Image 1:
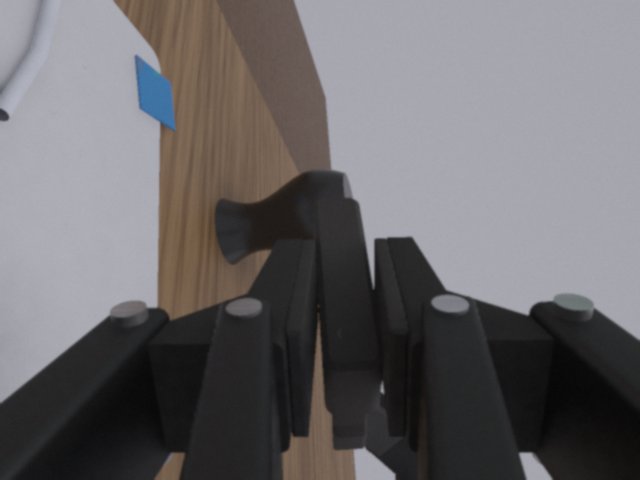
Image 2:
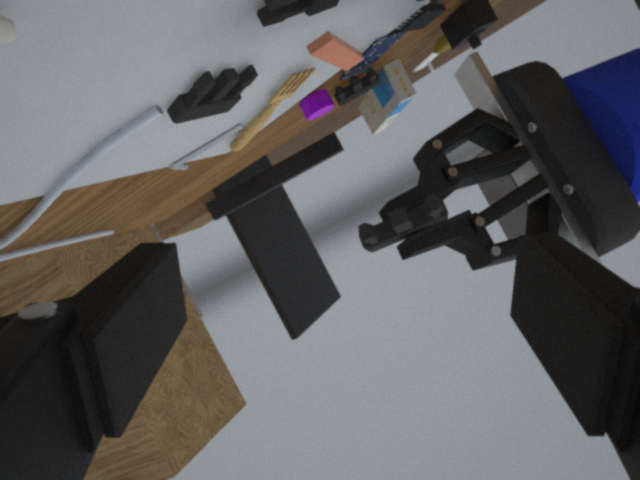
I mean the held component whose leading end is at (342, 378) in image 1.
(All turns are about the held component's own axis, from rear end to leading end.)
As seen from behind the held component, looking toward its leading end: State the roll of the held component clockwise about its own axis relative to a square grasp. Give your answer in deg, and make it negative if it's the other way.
-4
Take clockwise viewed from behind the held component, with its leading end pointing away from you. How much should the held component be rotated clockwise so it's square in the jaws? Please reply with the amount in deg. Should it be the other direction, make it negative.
4
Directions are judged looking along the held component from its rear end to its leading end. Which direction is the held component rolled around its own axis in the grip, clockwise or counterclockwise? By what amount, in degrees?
counterclockwise, 4°
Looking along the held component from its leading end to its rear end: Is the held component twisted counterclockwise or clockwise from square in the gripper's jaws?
clockwise
